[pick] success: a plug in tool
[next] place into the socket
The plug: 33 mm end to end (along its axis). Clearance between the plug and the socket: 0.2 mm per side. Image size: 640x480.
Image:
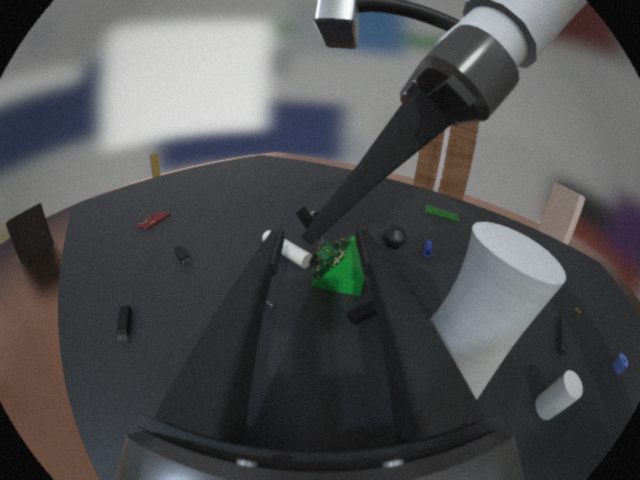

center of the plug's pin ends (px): [323, 244]
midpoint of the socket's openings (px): [321, 247]
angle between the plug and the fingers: 71 degrees
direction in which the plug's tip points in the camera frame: [0.53, 0.80, 0.29]

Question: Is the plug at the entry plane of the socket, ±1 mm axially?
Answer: yes
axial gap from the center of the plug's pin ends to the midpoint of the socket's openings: 1 mm
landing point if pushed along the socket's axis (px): [323, 244]

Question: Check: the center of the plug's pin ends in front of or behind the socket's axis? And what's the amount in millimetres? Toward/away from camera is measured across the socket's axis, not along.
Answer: Can't tell exactly from this view: somewhere between 7 mm in front and 11 mm behind. I'd look again from closer, or from another side.

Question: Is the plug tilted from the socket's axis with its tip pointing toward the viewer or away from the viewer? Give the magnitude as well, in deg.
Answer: Unclear from this view: somewhere between 2 degrees toward and 28 degrees away. I'd look again from closer, or from another side.

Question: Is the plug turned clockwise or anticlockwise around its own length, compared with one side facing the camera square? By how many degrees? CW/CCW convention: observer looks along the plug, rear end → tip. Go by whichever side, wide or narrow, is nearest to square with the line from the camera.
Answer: Can't tell exactly from this view: probably between 33 degrees clockwise and 26 degrees anticlockwise. A closer look or another angle would help.

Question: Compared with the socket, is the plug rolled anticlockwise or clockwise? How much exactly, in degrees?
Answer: Hard to tell from this view: somewhere between 33 degrees clockwise and 27 degrees anticlockwise. I'd look again from closer, or from another side.

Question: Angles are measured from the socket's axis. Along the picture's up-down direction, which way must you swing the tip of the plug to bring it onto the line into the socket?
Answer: Upward

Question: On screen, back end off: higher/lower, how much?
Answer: Higher, 13°
